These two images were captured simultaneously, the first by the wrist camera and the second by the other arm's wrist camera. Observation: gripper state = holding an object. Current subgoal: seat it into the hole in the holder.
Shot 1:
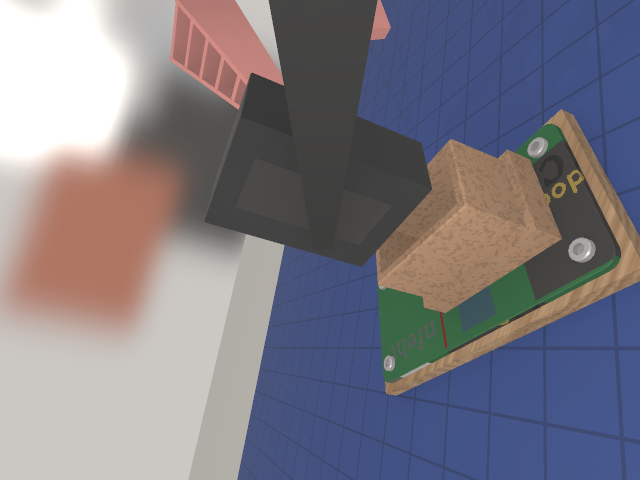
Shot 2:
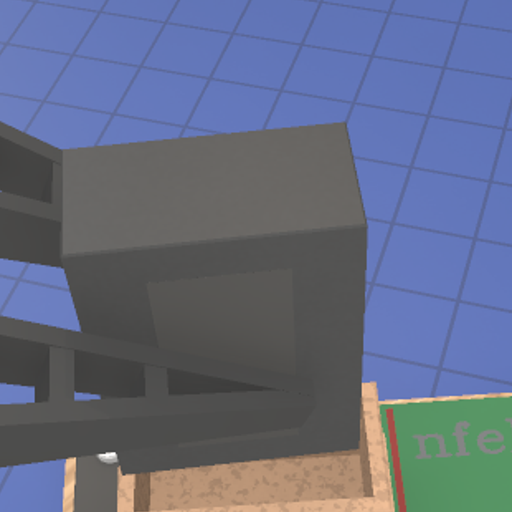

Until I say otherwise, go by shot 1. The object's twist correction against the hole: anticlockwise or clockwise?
The twist correction is clockwise.
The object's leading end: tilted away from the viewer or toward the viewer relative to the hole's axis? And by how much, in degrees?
toward, 0.5°
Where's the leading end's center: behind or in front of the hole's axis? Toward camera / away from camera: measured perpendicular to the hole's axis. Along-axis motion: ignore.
in front
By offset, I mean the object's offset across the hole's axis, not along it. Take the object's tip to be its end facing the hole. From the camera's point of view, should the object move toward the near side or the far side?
Toward the far side.
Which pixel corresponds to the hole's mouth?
(411, 216)
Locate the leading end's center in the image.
(390, 208)
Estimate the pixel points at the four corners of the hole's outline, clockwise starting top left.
(445, 151), (457, 203), (380, 273), (377, 225)
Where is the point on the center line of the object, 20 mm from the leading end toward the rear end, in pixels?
(313, 182)
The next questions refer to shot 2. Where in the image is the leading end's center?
(236, 413)
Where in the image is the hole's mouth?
(251, 451)
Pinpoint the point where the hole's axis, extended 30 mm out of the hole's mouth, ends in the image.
(236, 301)
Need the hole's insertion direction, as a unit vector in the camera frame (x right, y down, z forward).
[0.03, 0.59, 0.81]
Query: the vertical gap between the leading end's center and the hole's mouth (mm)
6.9 mm
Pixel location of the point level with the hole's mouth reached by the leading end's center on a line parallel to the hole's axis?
(239, 443)
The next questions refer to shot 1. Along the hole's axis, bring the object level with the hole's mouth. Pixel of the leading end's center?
(415, 217)
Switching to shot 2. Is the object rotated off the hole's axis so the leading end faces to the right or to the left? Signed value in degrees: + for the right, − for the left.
0.0
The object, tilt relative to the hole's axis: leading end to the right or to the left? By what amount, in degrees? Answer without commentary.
0.0°
